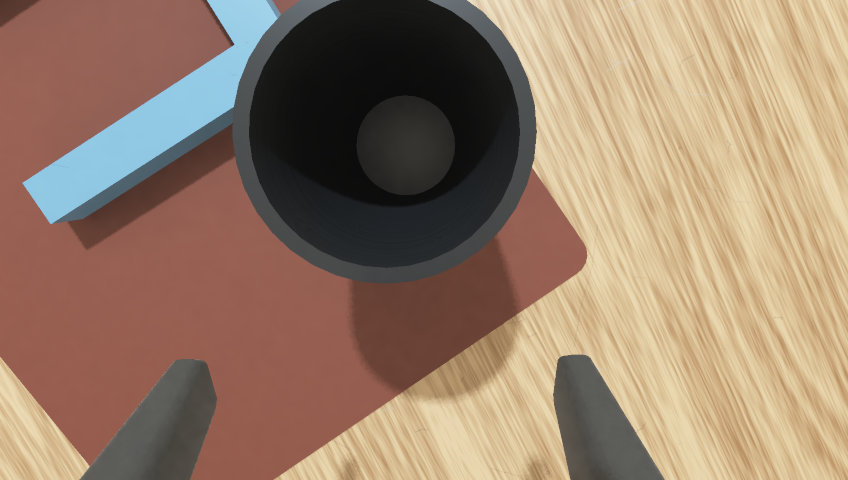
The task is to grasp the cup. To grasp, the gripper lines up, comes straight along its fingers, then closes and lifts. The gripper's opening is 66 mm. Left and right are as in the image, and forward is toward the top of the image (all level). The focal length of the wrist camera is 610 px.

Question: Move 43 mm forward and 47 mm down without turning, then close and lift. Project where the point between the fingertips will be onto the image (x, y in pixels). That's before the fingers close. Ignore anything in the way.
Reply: [396, 157]

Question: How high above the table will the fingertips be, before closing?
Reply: 80 mm

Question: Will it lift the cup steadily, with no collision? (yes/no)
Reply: yes

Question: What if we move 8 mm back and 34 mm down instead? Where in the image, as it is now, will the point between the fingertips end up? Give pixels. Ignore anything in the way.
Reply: [394, 363]

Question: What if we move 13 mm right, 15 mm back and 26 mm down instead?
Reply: [447, 403]

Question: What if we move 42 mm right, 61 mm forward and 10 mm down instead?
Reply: [600, 63]

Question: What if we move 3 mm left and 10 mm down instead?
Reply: [370, 362]

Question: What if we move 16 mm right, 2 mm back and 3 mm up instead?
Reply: [466, 394]

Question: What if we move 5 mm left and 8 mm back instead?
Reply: [359, 421]
